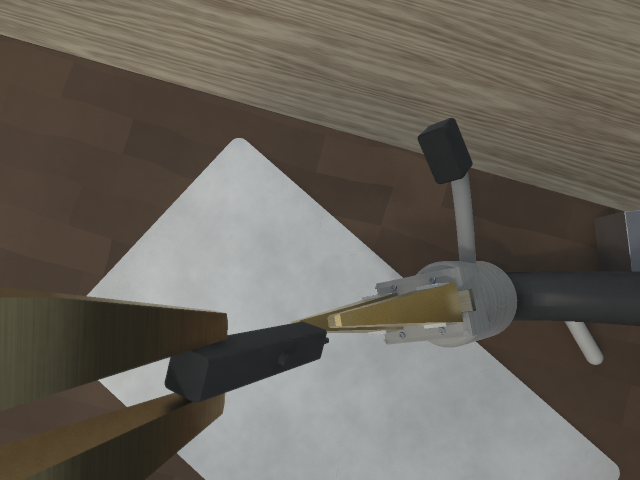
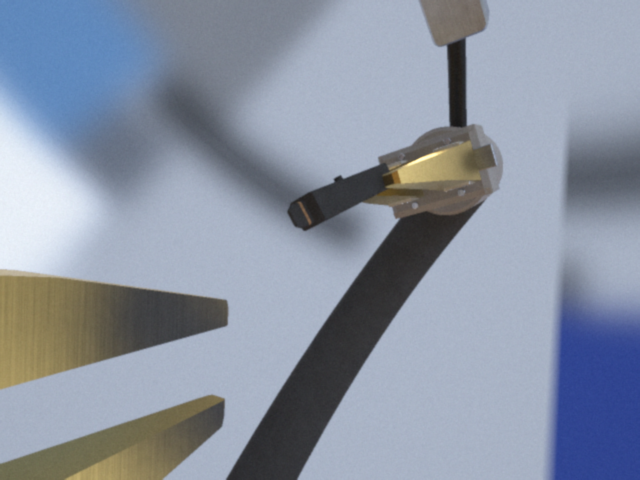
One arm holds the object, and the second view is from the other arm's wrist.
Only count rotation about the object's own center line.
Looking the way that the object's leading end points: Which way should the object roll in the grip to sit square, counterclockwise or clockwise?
counterclockwise
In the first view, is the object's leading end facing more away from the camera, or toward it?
away
